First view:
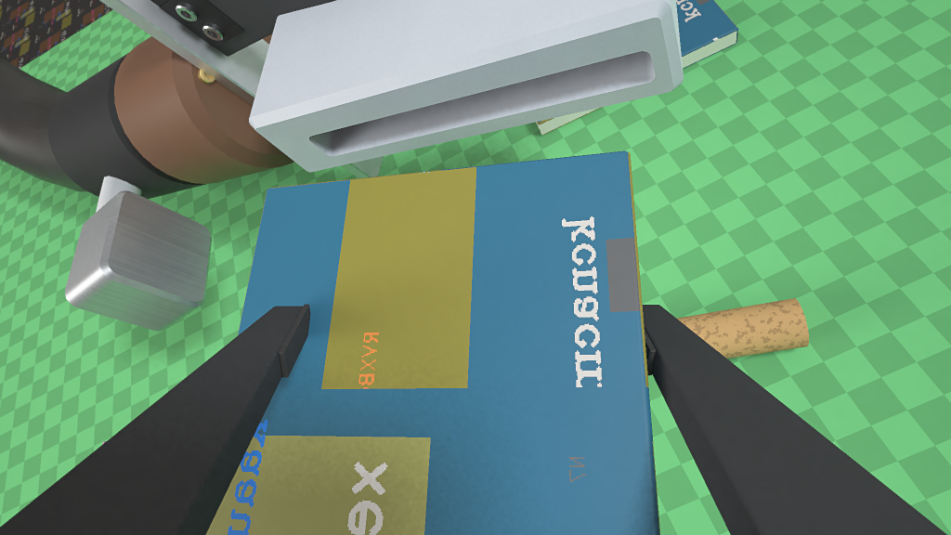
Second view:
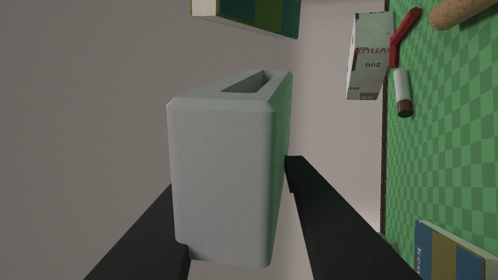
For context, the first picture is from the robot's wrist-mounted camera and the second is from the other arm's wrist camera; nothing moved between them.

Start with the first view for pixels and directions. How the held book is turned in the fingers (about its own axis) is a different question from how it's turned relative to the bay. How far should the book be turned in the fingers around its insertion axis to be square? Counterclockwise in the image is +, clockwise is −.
-15°
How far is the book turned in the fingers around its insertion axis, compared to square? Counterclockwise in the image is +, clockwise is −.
15°
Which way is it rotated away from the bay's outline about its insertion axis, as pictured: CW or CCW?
CW
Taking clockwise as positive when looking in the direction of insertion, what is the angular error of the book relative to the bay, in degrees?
11°
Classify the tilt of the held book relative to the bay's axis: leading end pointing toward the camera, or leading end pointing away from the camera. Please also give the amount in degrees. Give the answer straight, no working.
Toward, 1 degree
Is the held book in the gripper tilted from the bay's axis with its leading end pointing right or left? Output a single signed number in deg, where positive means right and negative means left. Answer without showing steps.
-2
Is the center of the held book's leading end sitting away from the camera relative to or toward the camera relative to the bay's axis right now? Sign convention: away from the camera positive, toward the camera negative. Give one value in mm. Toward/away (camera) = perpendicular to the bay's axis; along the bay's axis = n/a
3.7
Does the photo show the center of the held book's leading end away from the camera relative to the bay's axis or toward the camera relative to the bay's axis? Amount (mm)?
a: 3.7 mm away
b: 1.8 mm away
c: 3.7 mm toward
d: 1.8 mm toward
a
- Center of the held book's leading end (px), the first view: (438, 178)
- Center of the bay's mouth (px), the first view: (463, 112)
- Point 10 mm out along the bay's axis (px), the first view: (459, 148)
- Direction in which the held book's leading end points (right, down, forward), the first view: [0.04, -0.92, 0.38]
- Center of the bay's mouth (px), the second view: (260, 77)
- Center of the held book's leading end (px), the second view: (262, 31)
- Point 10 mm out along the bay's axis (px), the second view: (260, 49)
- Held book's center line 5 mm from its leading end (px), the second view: (263, 16)
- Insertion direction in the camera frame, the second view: [-0.01, 0.96, 0.29]
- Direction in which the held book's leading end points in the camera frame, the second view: [-0.04, 0.96, 0.28]
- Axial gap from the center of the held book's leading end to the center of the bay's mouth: 16.0 mm
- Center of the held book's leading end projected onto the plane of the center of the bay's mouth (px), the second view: (261, 78)
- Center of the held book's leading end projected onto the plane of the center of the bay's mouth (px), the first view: (445, 120)
